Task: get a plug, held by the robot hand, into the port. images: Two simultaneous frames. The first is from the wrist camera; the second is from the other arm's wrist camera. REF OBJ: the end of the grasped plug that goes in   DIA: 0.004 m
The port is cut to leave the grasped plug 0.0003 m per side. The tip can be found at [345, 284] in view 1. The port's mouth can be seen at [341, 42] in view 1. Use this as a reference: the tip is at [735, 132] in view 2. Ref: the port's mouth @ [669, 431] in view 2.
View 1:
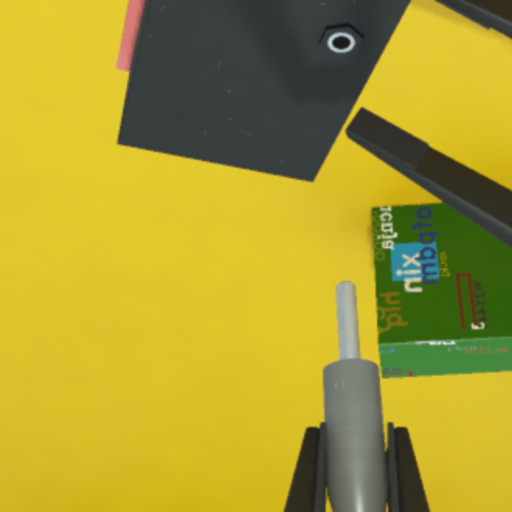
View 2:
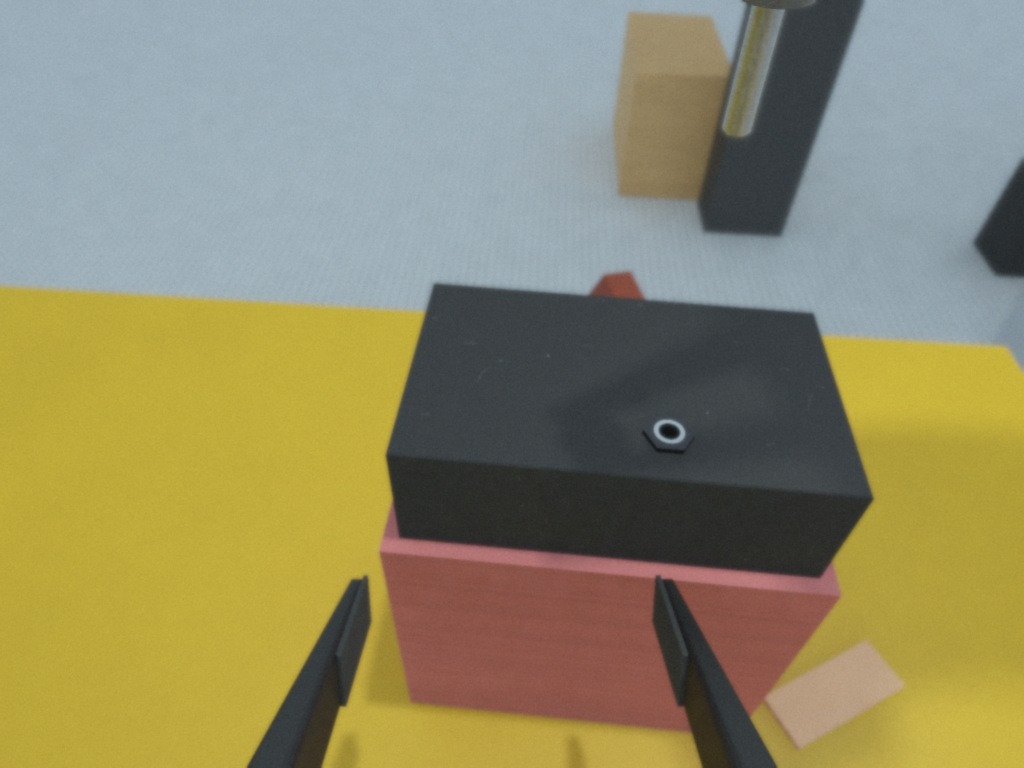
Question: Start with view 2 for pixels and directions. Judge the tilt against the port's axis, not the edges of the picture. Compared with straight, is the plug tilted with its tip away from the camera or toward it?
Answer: It's tilted with its tip away from the camera.
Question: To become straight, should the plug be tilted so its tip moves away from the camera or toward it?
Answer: It should be tilted so its tip moves toward the camera.
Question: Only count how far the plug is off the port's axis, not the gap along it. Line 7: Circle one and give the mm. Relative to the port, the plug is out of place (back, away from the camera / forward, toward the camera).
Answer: Forward, toward the camera, 1.2 mm
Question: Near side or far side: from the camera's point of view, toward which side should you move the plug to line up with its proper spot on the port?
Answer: Far side
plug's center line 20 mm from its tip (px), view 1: [351, 380]
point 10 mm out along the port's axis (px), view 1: [342, 73]
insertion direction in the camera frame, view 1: [-0.03, -0.80, 0.60]
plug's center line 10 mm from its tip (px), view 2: [754, 60]
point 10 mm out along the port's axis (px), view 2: [678, 398]
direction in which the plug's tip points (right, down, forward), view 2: [-0.01, 0.67, 0.74]
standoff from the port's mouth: 64.4 mm
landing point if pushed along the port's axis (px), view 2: [655, 432]
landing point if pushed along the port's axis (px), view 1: [339, 51]
